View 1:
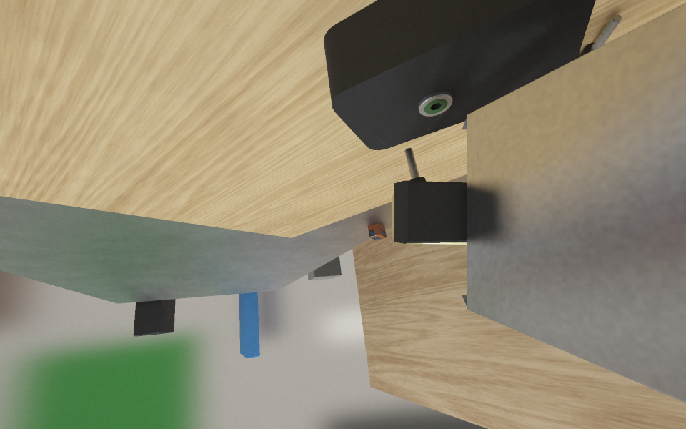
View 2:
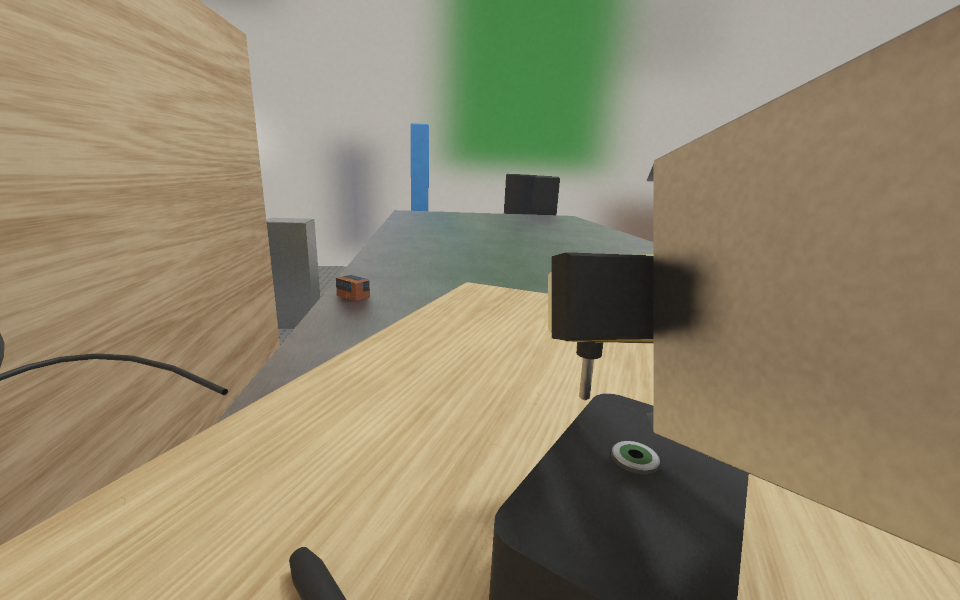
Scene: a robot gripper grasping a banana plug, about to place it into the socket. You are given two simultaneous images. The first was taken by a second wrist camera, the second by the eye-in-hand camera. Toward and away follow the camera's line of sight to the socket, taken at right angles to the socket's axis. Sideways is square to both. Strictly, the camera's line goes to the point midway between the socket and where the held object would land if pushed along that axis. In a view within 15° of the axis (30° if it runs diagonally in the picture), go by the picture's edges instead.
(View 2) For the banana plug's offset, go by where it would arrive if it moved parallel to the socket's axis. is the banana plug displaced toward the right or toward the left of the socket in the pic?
toward the left
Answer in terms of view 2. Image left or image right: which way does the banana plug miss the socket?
Image left
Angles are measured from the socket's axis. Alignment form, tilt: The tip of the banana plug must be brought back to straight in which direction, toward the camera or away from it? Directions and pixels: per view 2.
The tip must be brought back 2° toward the camera.
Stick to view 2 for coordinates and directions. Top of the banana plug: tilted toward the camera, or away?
Toward
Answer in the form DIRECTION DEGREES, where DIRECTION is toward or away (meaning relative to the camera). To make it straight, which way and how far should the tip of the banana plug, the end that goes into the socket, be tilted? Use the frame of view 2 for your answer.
toward 2
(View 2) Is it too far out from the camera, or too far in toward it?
Too far out from the camera, 23.6 mm.
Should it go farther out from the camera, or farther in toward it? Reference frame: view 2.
Farther in toward the camera, 23.6 mm.
